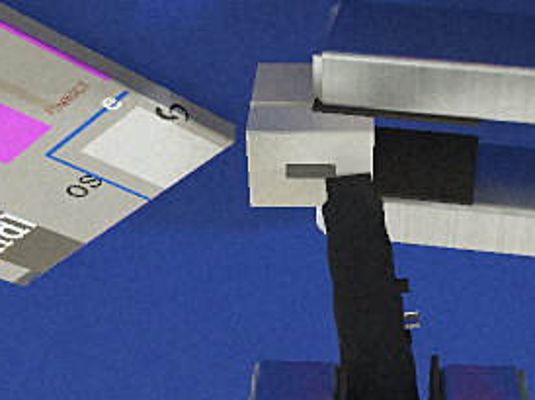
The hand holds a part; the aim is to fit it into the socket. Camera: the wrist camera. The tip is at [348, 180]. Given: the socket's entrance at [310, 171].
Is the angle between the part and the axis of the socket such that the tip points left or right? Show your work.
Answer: Tip at [348, 180]
30 mm back along its center line: [369, 312]
If it were straight, that would be at [346, 309]
The difference has a component of 22.7 px right
At about 7.33 px/mm, that's 22.7 / 7.33 = 3.1 mm
Its tail end leans asin(3.1 / 30) = 6° that way, so its tip points left
Answer: Left
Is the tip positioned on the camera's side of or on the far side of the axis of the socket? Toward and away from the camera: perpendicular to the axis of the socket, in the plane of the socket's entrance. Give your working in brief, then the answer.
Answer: Tip at [348, 180], socket at [310, 171]
Gap along the axis ≈ 0.5 mm
Pushed straight in, it lands at [348, 178]
Its miss has a component of 5.4 px away from the camera
Scale that way ≈ 5.03 px/mm
Offset = 5.4 / 5.03 = 1.1 mm
Answer: Far side
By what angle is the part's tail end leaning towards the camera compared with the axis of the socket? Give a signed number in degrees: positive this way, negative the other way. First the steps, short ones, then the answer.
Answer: If it were straight, the part would be seen about 36° from end-on
It's seen about 37° from end-on
Its tail end leans 37 - 36 = 1° away from the camera, so its tip points towards the camera
Answer: -1
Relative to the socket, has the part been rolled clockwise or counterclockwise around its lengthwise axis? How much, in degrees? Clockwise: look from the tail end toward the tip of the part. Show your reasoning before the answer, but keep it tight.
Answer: Across its tip, its midline runs from [325, 183] to [371, 177]
Matched to the socket, that would run from [325, 181] to [371, 179]
So it's rolled about 5° counterclockwise
Answer: Counterclockwise, 5°
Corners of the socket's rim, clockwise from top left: [285, 164], [335, 164], [335, 179], [285, 178]
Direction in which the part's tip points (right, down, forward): [-0.12, -0.56, 0.82]
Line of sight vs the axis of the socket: 35°
